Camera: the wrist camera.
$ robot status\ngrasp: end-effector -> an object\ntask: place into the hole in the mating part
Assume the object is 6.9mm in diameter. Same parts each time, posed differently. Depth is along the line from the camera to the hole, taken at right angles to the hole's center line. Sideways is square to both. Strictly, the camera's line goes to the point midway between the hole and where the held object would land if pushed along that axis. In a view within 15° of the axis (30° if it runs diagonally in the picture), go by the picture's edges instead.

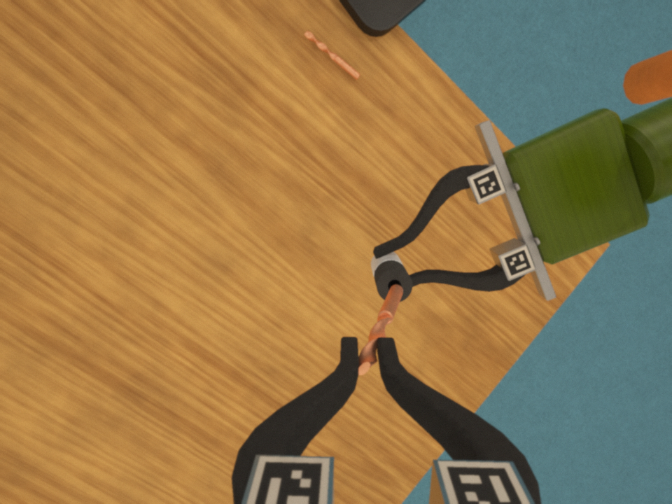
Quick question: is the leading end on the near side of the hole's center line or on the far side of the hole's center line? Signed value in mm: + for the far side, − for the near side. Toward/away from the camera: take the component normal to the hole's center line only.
0
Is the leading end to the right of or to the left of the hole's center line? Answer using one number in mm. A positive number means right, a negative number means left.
0
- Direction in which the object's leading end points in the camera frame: [0.31, -0.29, 0.91]

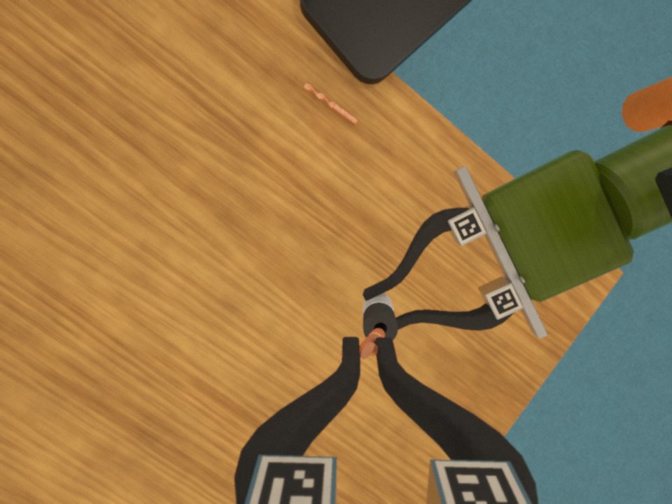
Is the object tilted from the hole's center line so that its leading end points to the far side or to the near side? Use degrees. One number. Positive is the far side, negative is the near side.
17
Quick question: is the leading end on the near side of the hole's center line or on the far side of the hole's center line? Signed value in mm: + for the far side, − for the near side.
0
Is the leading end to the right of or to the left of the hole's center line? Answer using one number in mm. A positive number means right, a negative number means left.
-1
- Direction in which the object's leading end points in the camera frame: [0.16, 0.13, 0.98]

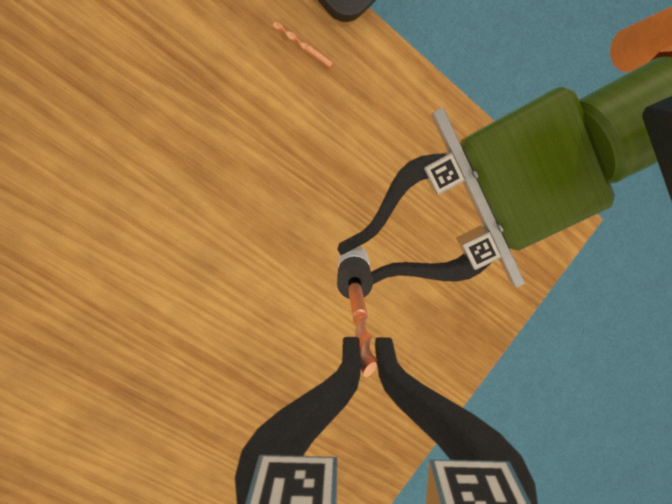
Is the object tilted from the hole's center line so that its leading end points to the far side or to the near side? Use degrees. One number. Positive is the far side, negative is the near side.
-3
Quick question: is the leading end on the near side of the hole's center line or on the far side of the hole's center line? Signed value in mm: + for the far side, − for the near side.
2
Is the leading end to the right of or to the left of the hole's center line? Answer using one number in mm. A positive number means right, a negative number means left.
0
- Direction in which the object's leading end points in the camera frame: [-0.03, -0.31, 0.95]

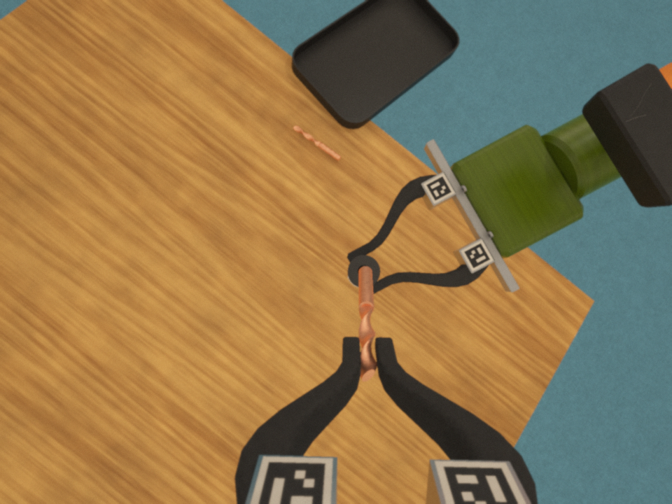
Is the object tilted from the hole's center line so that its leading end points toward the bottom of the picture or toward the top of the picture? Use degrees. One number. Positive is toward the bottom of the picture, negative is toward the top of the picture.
-33
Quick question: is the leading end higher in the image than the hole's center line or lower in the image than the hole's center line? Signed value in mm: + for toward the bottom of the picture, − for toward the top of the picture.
1
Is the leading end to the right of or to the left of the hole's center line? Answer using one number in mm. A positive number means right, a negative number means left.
-1
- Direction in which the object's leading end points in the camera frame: [0.05, -0.47, 0.88]

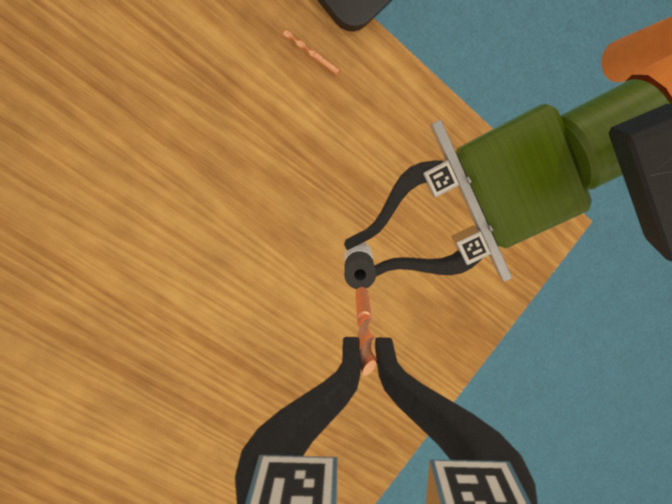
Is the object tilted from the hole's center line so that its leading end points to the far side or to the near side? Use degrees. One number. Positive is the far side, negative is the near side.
0
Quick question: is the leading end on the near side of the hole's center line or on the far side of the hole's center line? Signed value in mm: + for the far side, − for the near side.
0
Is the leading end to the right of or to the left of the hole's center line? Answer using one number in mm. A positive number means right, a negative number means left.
0
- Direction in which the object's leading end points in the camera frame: [0.03, -0.27, 0.96]

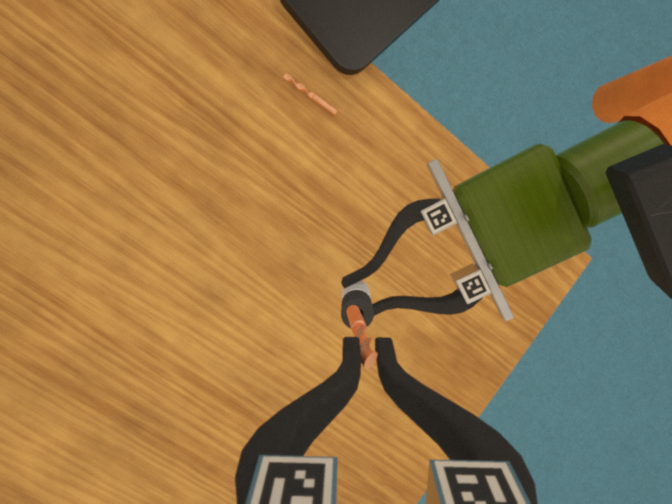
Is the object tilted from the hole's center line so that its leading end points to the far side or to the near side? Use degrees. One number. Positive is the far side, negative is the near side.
5
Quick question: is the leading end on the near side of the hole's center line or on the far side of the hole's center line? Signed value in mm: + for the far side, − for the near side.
-8
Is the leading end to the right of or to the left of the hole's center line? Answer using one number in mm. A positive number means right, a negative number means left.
-2
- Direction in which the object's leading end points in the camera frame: [-0.04, -0.09, 1.00]

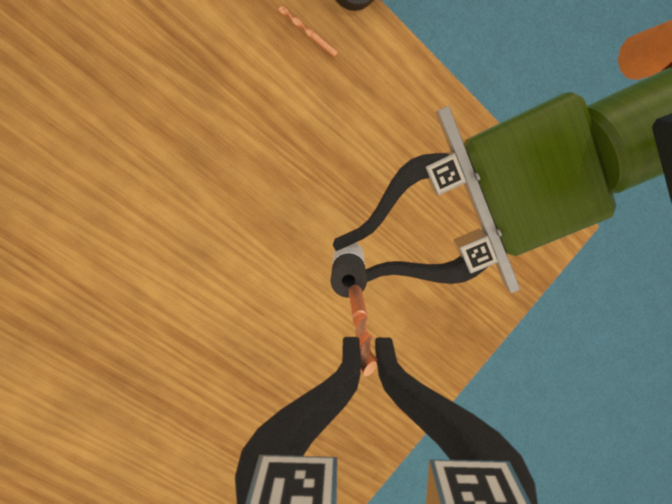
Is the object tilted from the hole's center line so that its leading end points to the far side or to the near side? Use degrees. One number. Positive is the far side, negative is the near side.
0
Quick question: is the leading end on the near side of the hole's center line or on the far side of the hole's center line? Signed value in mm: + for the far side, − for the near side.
5
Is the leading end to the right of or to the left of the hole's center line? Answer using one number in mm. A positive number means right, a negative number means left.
3
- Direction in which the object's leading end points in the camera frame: [-0.03, -0.29, 0.96]

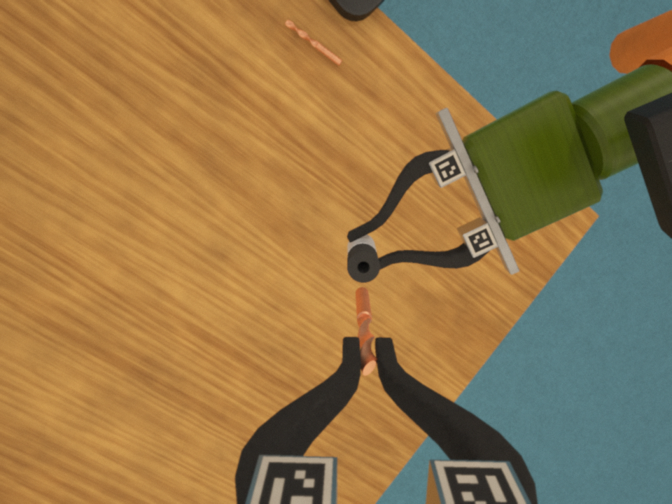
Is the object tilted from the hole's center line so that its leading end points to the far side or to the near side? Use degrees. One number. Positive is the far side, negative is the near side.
0
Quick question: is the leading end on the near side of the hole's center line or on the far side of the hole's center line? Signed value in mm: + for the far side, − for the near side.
6
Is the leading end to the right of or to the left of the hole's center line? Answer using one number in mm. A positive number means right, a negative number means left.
-2
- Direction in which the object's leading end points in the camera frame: [0.03, -0.27, 0.96]
